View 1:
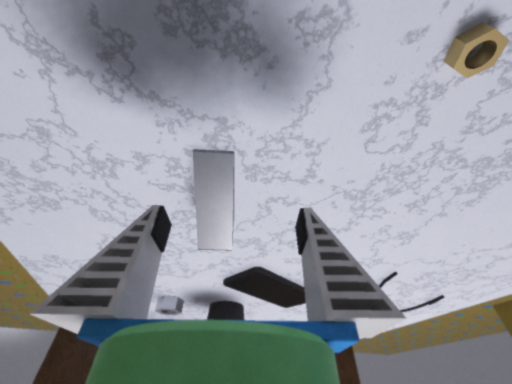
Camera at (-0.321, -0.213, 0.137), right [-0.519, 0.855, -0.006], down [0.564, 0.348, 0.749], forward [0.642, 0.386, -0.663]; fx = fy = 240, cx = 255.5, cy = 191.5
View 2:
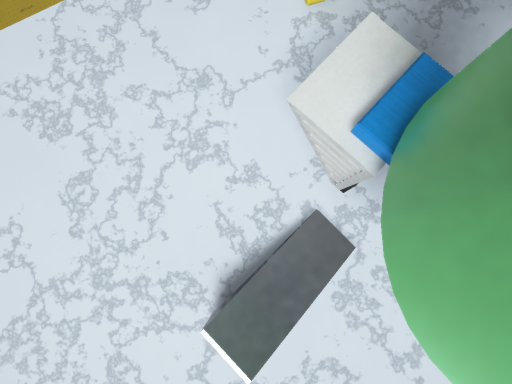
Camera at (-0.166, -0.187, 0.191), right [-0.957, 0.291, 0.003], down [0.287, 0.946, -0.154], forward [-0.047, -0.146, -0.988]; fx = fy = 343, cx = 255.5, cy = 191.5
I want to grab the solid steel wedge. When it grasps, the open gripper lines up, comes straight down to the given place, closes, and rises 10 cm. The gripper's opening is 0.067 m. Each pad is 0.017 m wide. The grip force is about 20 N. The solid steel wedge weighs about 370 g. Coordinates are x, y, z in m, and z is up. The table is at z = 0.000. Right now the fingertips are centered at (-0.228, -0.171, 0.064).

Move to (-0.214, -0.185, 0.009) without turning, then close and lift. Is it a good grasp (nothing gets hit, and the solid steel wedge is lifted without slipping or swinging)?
No

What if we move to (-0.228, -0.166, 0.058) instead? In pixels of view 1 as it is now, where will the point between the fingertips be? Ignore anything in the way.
(242, 210)

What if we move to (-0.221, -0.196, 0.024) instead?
(195, 155)

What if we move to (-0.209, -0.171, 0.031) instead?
(223, 190)

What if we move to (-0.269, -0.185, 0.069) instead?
(249, 160)

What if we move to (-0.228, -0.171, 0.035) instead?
(236, 176)

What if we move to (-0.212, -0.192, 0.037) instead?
(193, 183)
